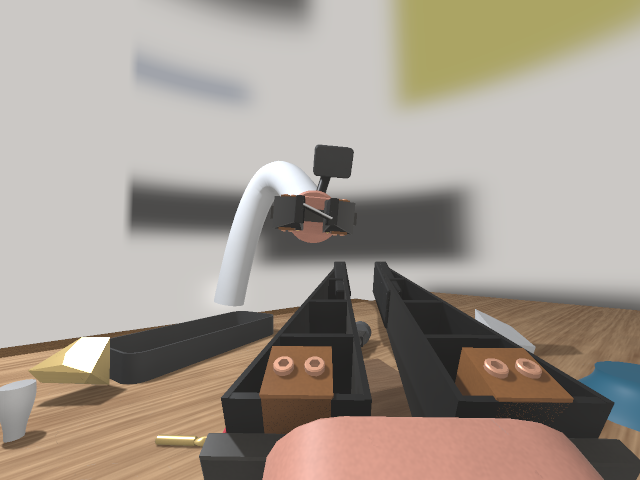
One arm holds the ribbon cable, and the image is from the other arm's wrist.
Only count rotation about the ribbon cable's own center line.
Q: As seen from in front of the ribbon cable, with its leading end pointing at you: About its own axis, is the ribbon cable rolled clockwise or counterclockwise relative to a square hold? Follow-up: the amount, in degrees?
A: clockwise, 22°
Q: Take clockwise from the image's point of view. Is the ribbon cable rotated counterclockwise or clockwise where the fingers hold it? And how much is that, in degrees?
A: clockwise, 22°
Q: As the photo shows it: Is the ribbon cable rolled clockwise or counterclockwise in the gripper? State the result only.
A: clockwise
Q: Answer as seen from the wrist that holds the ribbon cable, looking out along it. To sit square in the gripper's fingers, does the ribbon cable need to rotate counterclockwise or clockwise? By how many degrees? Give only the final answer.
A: clockwise, 22°
